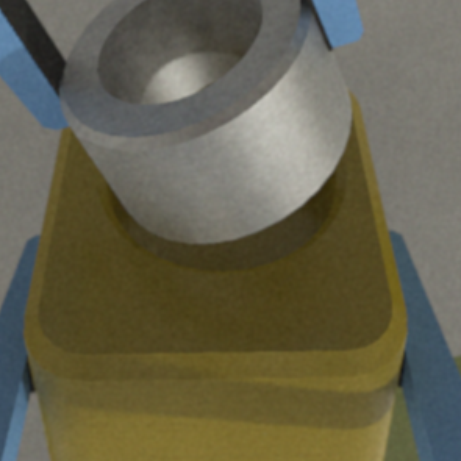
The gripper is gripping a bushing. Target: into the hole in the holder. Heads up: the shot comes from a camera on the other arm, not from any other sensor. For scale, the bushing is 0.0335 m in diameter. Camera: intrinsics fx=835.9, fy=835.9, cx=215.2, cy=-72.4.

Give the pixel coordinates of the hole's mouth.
(221, 165)
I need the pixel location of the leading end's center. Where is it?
(230, 132)
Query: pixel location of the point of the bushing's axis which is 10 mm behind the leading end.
(203, 81)
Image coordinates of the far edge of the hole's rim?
(221, 86)
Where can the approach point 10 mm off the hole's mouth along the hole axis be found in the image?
(221, 115)
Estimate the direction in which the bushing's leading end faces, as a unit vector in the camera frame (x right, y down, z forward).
[0.36, 0.78, 0.51]
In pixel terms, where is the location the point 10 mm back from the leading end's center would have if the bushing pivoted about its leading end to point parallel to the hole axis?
(230, 76)
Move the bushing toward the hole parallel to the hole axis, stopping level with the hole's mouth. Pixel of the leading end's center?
(230, 192)
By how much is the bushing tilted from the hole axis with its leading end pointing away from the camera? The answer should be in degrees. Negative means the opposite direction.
2
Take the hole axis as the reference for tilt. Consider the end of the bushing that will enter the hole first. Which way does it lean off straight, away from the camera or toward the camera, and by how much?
Away from the camera, 2°
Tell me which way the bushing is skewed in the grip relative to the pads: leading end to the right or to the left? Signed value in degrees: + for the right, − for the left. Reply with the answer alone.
0
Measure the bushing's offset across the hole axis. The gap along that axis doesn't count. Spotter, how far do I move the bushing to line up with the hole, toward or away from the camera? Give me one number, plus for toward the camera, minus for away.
-5.1 mm
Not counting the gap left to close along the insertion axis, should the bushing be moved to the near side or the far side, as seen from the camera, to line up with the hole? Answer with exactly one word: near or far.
far
